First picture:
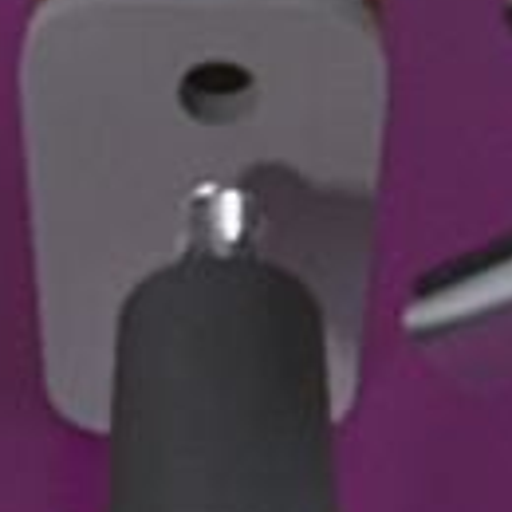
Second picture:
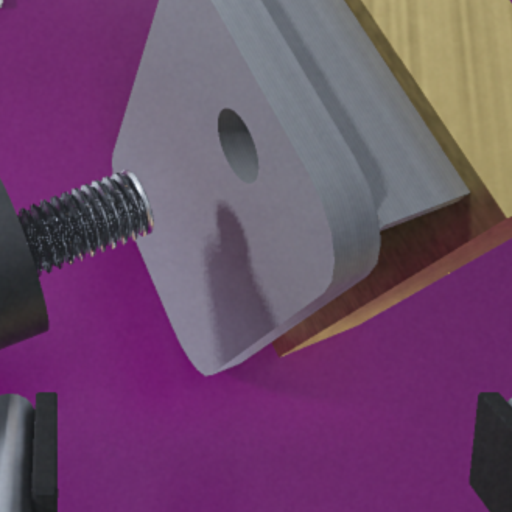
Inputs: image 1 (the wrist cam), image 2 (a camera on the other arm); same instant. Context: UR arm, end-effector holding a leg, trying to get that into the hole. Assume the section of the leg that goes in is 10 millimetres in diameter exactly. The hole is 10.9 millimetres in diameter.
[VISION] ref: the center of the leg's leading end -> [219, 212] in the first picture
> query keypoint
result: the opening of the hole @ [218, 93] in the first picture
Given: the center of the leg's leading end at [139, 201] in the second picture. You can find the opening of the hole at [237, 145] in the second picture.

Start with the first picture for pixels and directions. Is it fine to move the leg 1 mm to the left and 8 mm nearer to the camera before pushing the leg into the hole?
Yes. It's already straight, so go ahead.
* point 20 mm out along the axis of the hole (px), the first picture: [214, 199]
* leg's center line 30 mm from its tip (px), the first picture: [221, 416]
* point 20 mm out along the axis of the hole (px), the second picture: [104, 190]
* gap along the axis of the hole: 14 mm
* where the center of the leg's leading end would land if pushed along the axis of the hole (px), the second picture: [225, 171]
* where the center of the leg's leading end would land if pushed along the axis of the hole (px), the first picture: [221, 139]
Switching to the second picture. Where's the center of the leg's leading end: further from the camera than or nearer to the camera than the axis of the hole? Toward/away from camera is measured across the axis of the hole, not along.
further
